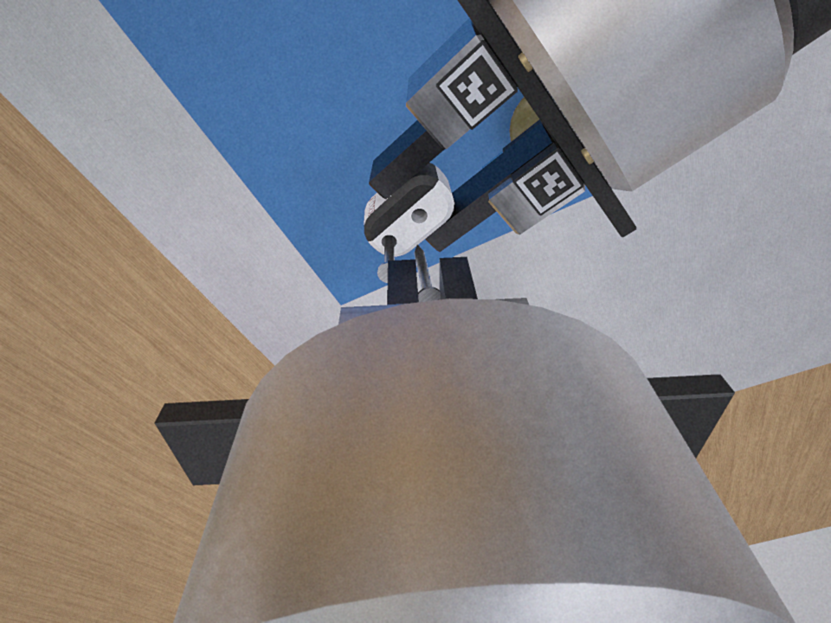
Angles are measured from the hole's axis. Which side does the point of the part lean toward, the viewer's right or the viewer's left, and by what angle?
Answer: The viewer's left, 3°
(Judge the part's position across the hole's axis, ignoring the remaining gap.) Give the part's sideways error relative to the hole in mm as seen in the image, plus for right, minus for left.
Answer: -1.9 mm
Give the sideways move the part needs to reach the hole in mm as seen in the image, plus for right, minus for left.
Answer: +1.9 mm
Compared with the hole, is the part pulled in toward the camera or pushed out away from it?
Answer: Pushed out
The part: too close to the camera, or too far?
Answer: Too far
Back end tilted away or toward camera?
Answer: away
